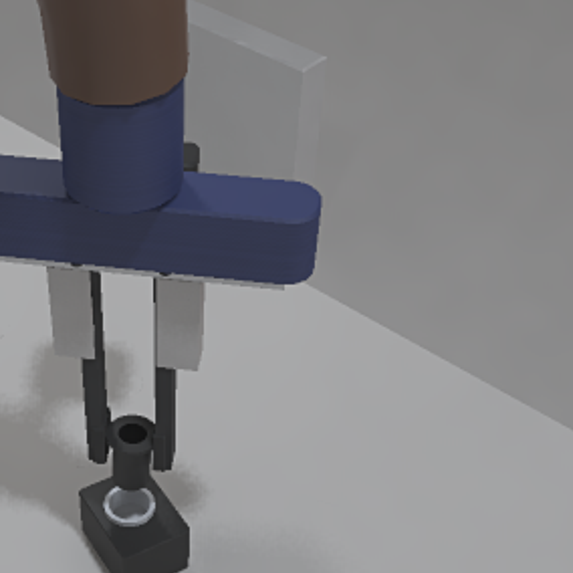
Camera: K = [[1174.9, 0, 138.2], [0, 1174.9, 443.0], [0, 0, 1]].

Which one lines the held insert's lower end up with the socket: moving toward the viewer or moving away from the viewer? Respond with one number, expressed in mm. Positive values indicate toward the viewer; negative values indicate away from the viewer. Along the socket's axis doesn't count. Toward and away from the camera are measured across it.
1.8
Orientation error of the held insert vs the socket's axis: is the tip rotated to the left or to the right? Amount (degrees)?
left, 3°
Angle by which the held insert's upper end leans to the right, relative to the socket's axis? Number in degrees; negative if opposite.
3
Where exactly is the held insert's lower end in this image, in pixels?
(131, 476)
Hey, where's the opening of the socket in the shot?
(129, 503)
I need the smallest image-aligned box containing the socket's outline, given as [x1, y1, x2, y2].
[108, 487, 150, 519]
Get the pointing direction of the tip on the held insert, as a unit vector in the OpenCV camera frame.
[-0.03, 0.69, 0.72]
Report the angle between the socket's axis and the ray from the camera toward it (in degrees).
40°
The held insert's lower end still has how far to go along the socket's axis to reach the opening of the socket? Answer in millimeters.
16.5 mm
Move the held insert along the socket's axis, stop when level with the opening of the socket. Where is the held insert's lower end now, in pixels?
(131, 500)
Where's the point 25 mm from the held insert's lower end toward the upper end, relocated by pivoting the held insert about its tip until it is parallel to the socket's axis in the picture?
(129, 439)
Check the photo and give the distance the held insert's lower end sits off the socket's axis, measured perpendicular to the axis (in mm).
2.1 mm
